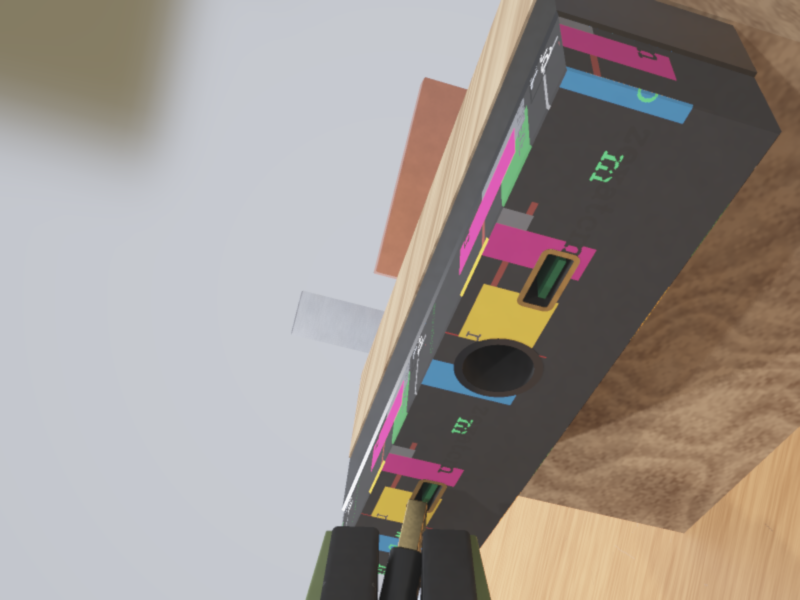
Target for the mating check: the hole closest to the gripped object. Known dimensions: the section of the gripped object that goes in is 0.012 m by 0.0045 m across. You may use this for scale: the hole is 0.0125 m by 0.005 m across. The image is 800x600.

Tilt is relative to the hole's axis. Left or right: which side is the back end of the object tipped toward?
Left

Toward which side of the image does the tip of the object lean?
Right

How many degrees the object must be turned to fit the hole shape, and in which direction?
15° clockwise

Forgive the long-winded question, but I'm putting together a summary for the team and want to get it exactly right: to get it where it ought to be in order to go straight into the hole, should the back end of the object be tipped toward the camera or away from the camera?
Toward

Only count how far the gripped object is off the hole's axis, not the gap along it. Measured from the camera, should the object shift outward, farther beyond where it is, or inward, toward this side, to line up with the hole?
Outward

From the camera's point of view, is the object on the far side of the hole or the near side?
The near side

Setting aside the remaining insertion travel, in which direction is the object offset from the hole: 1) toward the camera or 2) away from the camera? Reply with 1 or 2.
1

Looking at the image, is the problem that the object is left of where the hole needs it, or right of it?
It's left of it.

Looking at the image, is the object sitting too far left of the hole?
Yes

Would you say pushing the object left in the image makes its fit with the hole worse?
Yes
